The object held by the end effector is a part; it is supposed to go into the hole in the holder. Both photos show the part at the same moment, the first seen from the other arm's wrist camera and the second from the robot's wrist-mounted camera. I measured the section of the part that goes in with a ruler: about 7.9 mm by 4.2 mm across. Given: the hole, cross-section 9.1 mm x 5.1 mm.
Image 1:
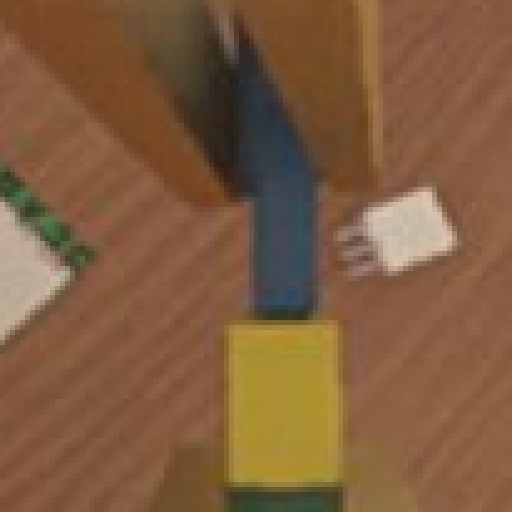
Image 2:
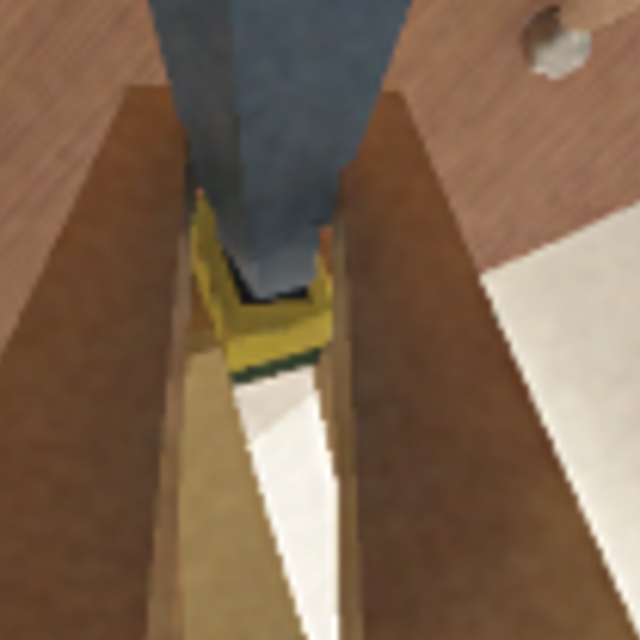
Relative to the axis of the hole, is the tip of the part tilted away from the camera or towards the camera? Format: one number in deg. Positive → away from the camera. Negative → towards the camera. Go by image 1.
-4
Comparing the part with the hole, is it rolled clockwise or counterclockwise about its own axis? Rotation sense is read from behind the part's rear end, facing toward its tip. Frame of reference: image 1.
counterclockwise
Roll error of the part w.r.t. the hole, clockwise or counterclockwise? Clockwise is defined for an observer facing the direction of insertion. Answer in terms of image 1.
counterclockwise
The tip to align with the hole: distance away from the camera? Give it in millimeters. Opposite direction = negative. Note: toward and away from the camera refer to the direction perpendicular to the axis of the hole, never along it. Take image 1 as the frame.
0
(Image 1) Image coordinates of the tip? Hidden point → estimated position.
[283, 322]
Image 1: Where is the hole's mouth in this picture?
[283, 334]
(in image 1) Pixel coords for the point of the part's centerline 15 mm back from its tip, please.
[282, 160]
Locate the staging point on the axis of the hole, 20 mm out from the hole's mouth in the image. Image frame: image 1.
[283, 114]
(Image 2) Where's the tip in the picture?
[261, 256]
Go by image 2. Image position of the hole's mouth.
[260, 256]
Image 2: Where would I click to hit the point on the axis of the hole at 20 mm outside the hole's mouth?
[270, 184]
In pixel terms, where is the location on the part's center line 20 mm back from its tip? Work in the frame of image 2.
[263, 165]
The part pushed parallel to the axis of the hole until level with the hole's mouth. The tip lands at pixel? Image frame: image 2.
[261, 259]
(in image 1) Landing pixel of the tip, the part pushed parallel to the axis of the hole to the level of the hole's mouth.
[283, 333]
